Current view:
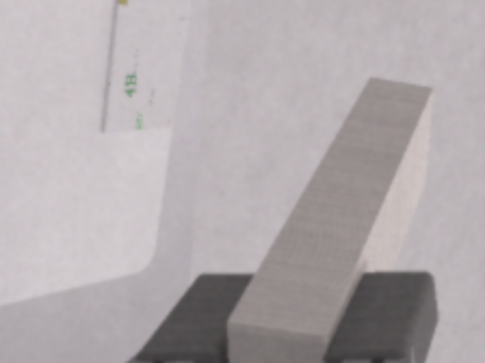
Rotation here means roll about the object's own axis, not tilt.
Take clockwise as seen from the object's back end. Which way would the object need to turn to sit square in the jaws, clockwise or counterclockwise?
counterclockwise
